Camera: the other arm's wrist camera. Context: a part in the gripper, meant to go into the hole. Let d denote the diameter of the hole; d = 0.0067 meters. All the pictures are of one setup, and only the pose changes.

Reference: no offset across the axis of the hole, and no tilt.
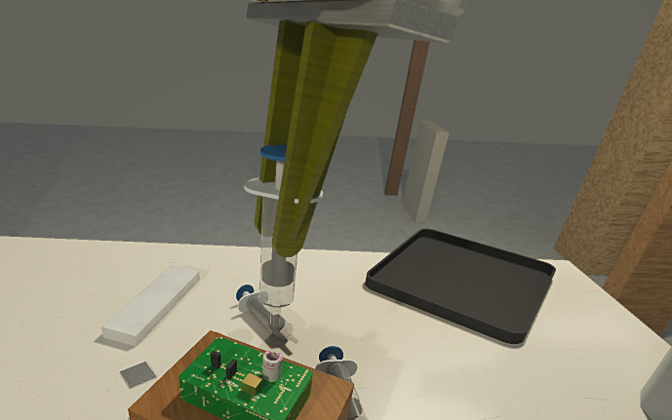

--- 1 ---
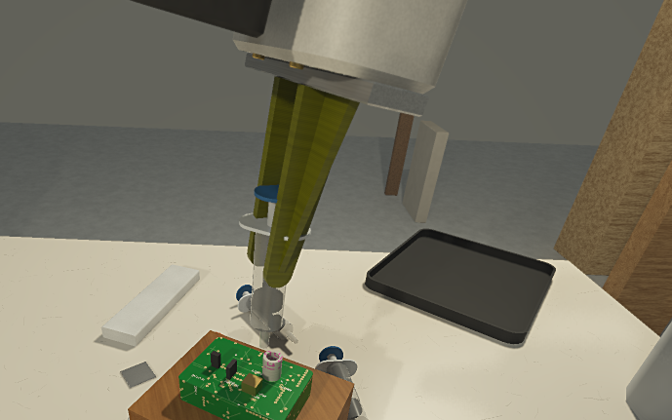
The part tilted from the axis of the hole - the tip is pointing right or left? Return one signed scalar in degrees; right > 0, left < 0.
-2

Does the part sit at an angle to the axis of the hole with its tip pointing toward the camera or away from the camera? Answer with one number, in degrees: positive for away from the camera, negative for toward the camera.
-1

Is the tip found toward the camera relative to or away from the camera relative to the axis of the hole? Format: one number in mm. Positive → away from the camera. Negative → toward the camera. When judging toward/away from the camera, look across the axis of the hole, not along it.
5

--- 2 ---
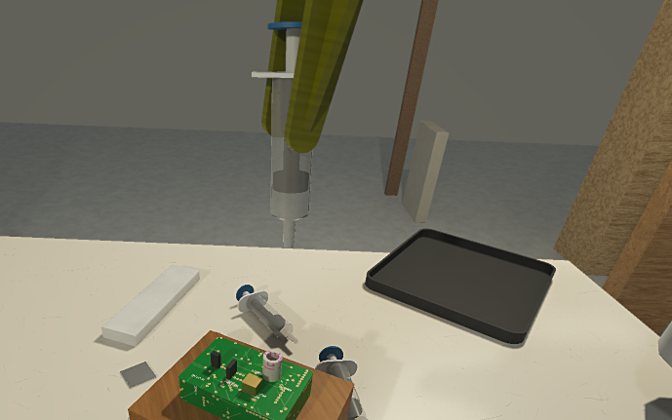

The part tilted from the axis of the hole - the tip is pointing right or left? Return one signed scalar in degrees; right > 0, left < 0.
2

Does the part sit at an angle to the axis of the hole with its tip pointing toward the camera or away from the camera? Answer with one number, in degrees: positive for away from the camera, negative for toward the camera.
-4

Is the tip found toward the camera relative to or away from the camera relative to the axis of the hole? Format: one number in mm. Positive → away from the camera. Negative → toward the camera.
1
